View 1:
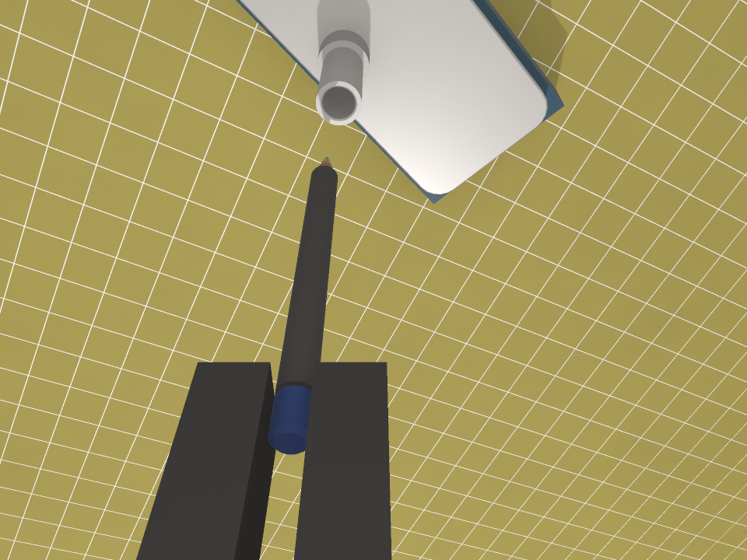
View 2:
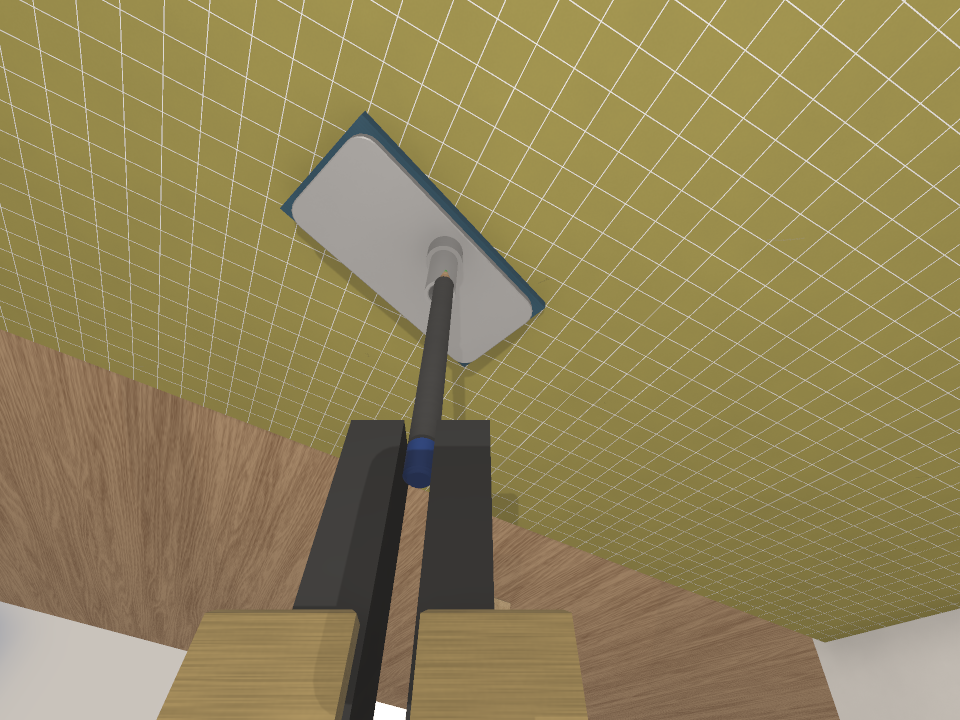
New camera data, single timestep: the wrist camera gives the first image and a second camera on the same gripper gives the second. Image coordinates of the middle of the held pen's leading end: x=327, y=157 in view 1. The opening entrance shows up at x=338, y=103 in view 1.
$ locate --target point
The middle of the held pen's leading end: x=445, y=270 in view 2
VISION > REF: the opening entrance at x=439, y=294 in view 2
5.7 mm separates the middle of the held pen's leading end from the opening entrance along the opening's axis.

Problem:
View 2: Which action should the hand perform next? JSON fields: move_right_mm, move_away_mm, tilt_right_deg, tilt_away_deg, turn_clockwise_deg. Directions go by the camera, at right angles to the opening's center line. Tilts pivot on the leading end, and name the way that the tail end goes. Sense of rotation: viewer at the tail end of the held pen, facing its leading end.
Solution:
{"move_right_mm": -1.2, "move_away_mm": 14.0, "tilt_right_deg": 0, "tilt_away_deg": 0, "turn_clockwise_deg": 0}
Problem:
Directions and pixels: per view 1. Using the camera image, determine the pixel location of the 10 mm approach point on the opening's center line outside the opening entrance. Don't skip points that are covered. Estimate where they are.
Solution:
x=337, y=117
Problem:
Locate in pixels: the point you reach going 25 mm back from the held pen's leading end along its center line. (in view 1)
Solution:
x=321, y=201
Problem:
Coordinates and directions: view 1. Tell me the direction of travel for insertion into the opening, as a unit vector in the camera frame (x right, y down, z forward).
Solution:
[0.00, -0.59, 0.81]
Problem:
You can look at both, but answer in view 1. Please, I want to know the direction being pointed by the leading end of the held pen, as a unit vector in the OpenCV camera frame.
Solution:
[0.00, -0.59, 0.81]
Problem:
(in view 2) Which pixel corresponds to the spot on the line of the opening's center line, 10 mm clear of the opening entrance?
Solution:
x=437, y=306
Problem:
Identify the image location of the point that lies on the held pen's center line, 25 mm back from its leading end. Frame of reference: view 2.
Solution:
x=441, y=302
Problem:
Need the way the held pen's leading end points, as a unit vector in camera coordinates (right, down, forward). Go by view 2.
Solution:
[0.00, -0.59, 0.81]
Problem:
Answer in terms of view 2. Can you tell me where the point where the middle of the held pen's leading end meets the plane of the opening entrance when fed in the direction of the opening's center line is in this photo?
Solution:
x=446, y=264
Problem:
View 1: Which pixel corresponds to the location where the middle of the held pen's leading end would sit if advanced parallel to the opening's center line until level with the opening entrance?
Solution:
x=328, y=149
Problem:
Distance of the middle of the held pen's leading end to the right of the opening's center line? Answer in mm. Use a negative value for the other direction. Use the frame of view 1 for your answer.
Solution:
-1.4
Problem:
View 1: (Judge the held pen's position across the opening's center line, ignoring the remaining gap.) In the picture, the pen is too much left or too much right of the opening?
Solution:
Too much left
